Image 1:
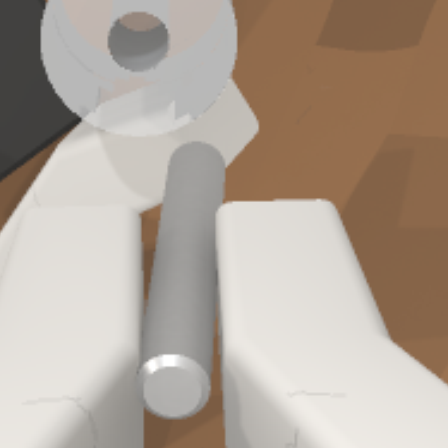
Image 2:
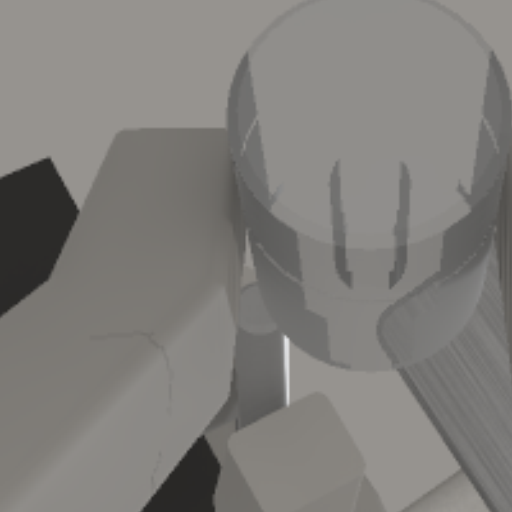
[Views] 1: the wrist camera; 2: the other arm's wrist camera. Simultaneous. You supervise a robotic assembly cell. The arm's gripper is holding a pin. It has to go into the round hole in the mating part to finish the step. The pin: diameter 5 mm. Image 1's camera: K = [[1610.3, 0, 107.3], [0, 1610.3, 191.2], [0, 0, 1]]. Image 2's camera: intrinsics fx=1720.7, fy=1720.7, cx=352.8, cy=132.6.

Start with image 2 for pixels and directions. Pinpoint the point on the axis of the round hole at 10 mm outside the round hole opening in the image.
(370, 297)

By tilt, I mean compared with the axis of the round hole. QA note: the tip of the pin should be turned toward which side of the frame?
Left

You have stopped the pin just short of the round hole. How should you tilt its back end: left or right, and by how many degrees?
Right, 3°

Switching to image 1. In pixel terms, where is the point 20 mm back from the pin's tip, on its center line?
(185, 266)

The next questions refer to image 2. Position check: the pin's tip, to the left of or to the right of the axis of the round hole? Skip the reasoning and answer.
Left

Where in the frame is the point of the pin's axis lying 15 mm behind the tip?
(262, 366)

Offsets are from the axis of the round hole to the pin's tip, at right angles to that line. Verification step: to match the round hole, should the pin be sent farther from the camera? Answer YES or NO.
NO

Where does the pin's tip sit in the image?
(260, 305)

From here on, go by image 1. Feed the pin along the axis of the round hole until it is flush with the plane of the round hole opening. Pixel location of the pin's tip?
(194, 125)

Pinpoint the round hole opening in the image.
(138, 41)

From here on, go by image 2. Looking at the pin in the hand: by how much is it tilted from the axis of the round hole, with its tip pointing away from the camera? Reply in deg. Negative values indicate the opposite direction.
6

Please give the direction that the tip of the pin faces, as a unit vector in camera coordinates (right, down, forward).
[0.03, -0.48, -0.88]

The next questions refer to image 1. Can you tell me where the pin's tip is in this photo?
(197, 165)

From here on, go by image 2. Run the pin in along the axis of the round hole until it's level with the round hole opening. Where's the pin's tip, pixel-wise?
(250, 258)

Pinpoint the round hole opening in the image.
(370, 259)

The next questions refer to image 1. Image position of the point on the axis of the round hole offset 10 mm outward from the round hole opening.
(137, 67)

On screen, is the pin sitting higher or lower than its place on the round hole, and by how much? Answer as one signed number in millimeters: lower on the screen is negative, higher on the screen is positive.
-8 mm
